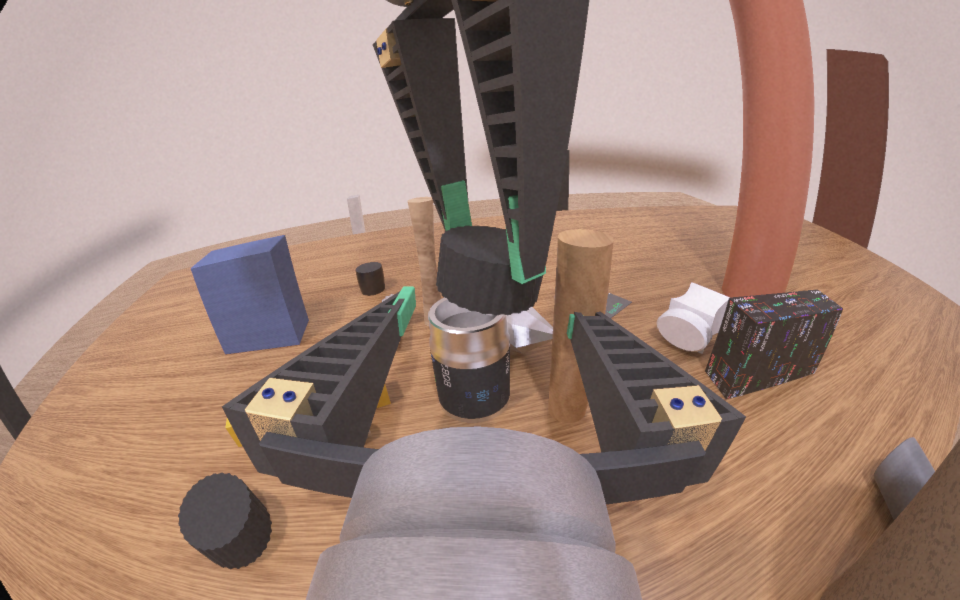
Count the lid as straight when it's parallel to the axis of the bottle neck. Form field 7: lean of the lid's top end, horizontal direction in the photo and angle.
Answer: Right, 11.1°
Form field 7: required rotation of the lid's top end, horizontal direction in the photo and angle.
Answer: Left, 11.1°
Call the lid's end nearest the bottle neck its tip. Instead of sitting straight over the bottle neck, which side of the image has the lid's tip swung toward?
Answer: Left
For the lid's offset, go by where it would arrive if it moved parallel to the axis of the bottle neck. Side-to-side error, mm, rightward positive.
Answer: 11 mm
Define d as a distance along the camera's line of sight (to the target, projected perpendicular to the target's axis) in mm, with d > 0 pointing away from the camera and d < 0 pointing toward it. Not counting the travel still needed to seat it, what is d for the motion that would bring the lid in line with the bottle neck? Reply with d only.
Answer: 18
